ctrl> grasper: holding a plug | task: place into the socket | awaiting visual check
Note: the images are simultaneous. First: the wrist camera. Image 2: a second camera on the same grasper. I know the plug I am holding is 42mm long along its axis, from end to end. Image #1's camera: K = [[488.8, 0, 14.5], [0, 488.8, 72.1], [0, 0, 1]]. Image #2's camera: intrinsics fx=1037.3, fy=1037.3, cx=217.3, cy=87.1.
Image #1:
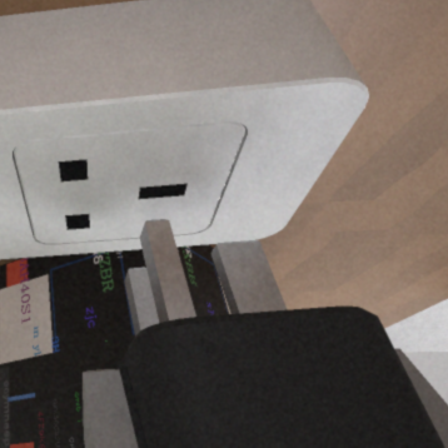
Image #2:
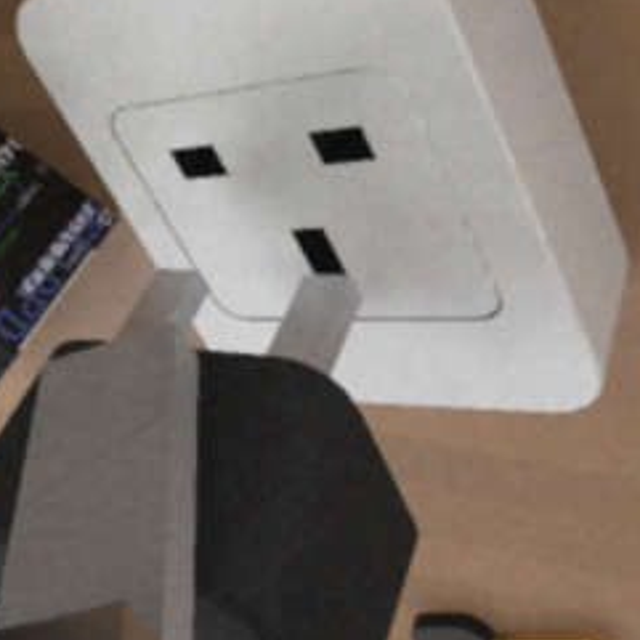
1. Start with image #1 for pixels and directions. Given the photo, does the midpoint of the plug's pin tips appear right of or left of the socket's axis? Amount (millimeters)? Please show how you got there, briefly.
Leading end at (194, 247), socket at (123, 194)
Gap along the axis ≈ 10.3 mm
Pushed straight in, it lands at (180, 197)
Its miss has a component of 54.9 px right
Scale that way ≈ 5.14 px/mm
Offset = 54.9 / 5.14 = 10.7 mm
Answer: 10.7 mm right
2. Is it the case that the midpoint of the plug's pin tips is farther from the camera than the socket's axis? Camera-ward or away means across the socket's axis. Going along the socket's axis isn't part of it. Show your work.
Image #1: leading end at (194, 247), socket at (123, 194)
Image #2: leading end at (283, 332), socket at (297, 211)
Let g be the gap along the axis, d the offset away from image #1's camera, and s the offset to the right in image #1
s ≈ 10.7 mm
In image #1 it looks 11.2 mm out along the axis: 0.9 g + 0.44 d - 0.03 s = 11.2
In image #2 it looks 6.0 mm across the axis (right is positive): -0.56 d + 0.83 s = 6.0
Solving: g = 10.3 mm, d = 5.1 mm
Answer: Yes
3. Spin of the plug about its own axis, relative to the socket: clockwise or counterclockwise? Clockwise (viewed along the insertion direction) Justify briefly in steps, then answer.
Across its leading end, its midline runs from (132, 252) to (255, 243)
Matched to the socket, that would run from (132, 254) to (256, 241)
So it's rolled about 5° clockwise
Answer: Clockwise
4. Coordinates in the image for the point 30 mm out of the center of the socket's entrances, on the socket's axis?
(156, 368)
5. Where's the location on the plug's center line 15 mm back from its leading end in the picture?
(221, 336)
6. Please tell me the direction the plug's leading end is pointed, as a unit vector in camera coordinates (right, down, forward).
[-0.06, -0.75, 0.66]
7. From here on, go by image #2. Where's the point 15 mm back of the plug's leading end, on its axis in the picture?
(237, 428)
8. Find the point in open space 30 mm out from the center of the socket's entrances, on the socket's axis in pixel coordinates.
(195, 391)
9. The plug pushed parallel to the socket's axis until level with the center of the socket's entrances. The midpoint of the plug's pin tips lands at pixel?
(311, 276)
